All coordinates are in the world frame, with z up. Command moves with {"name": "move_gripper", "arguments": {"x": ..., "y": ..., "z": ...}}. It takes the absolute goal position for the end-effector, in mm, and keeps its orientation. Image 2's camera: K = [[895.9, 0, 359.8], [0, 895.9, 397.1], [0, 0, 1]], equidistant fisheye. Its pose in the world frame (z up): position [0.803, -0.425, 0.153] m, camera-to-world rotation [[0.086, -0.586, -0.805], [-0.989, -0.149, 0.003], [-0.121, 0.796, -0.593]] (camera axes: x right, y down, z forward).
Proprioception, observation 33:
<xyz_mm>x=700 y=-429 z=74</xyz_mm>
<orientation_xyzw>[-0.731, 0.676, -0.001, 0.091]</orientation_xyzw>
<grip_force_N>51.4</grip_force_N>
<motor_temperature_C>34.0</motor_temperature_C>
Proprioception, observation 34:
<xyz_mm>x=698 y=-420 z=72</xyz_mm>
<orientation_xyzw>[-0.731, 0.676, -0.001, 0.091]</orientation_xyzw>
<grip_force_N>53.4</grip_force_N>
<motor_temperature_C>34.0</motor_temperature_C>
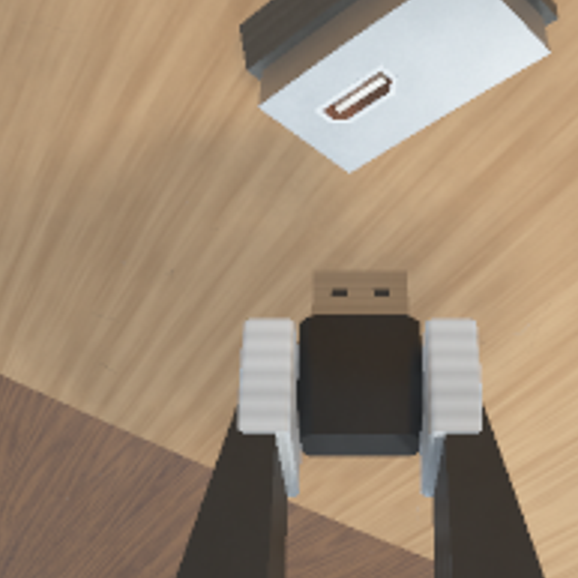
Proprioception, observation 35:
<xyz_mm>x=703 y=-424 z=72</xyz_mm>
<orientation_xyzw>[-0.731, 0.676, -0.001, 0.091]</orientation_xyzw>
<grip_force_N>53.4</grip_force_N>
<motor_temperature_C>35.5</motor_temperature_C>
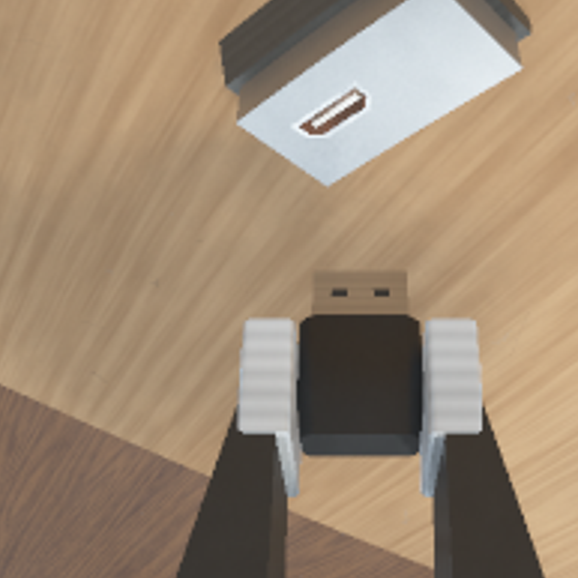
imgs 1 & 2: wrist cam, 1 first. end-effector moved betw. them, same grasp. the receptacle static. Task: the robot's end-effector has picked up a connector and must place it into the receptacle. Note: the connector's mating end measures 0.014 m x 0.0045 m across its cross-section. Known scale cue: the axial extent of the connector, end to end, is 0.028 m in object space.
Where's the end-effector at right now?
x=703 y=-424 z=72
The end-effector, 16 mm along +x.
{"name": "move_gripper", "arguments": {"x": 719, "y": -424, "z": 72}}
